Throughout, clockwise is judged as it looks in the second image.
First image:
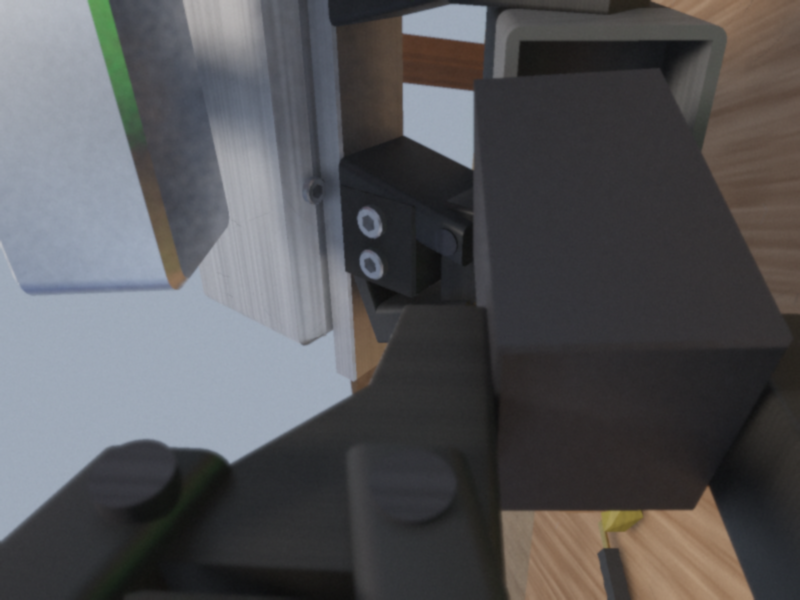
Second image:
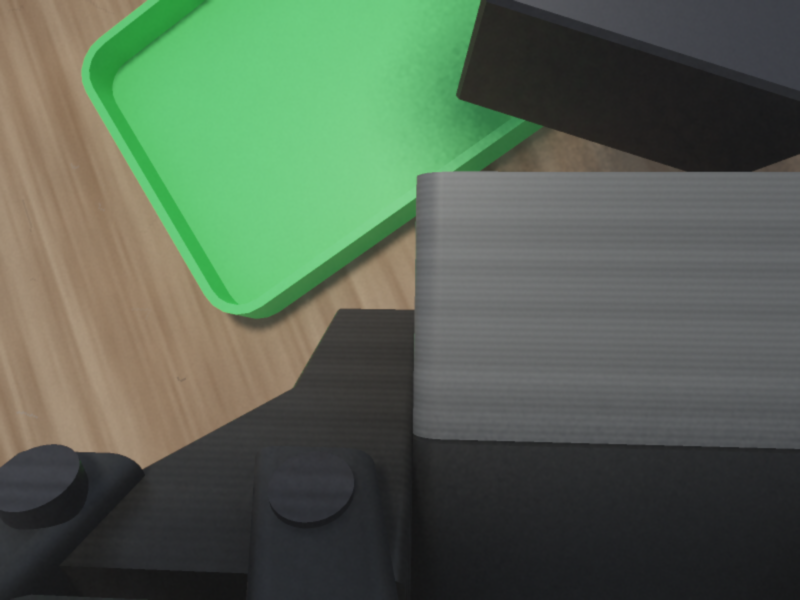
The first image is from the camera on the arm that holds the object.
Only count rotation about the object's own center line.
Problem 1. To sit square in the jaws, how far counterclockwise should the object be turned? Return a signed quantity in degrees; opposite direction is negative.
+3
